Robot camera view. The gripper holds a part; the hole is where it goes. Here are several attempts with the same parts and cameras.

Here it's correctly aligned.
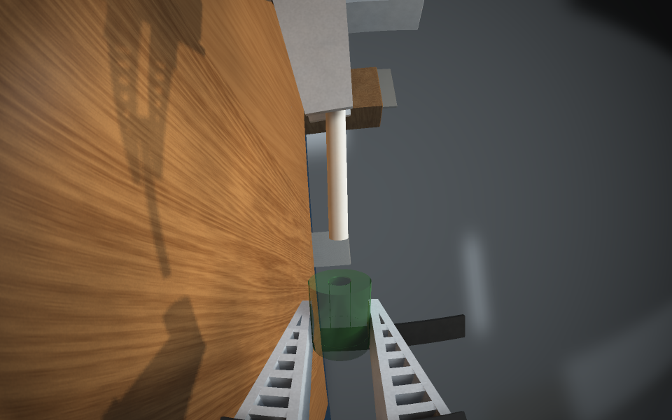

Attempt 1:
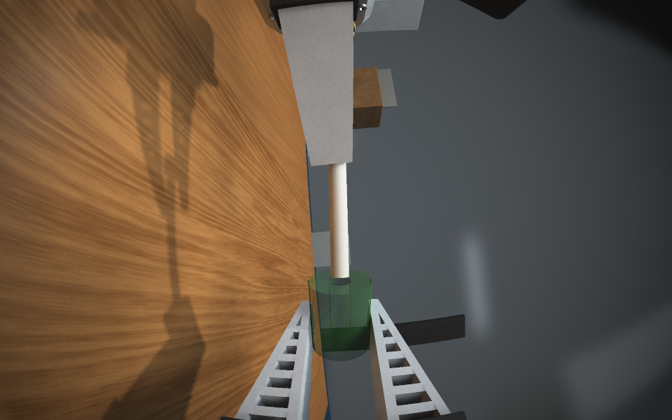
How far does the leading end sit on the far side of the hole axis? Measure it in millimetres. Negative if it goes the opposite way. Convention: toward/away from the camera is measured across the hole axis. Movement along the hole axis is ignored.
1
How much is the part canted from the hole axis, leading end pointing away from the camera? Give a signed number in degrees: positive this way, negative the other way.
-14.7
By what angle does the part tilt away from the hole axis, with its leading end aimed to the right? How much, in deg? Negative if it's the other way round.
0.0
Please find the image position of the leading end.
(340, 276)

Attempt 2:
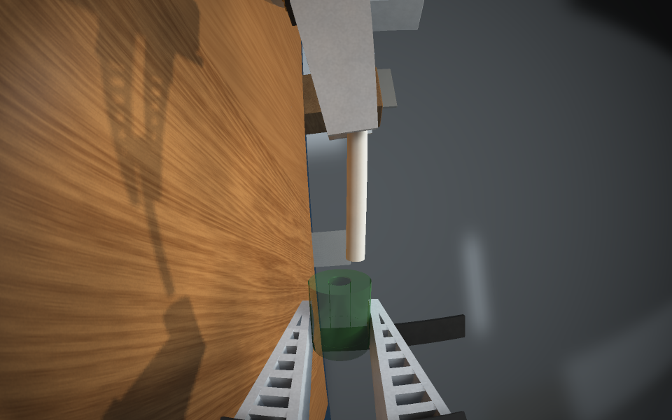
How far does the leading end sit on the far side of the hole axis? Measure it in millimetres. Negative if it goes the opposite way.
-1
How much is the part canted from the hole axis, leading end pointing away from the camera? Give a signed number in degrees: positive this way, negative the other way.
2.2
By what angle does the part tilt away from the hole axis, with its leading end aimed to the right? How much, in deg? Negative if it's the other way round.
-1.8
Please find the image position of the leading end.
(355, 258)
